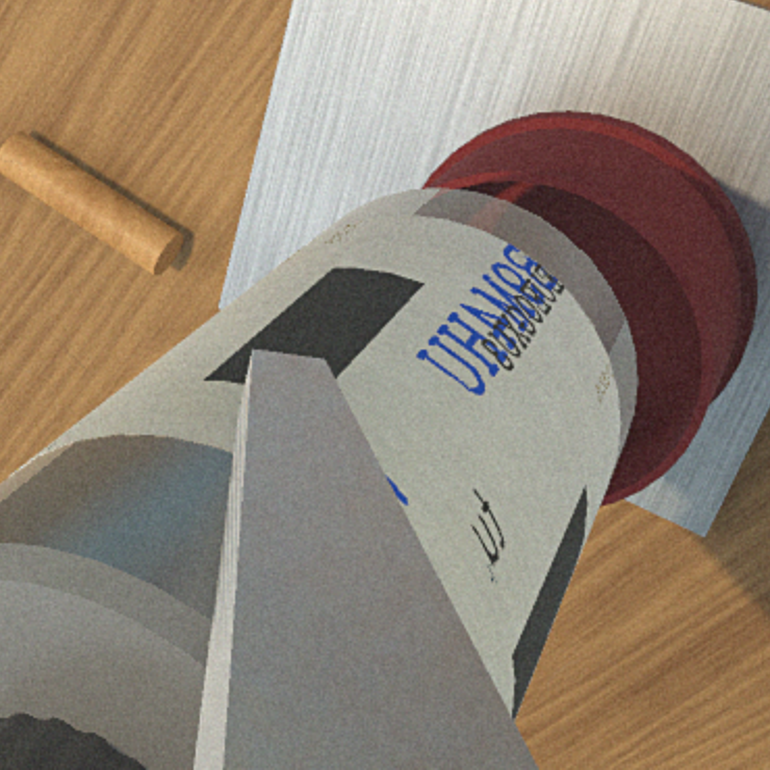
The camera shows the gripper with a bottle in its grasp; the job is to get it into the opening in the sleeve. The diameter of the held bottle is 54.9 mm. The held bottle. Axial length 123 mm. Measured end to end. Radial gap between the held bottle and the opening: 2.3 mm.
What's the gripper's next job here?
Tilt the bottle's rear end 3 deg to the left and 2 deg toward the bottom of the picture, pivoting on its leading end. Shift the bottle 2.9 mm to the right and 9.4 mm toward the bottom of the picture. Then guide it straight in.
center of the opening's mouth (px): (520, 348)
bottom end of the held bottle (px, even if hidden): (452, 360)
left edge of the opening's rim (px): (359, 314)
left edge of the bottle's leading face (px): (296, 329)
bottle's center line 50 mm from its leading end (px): (336, 511)
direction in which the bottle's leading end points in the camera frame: [0.43, -0.31, 0.85]
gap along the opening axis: 28.3 mm
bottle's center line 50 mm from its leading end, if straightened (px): (313, 521)
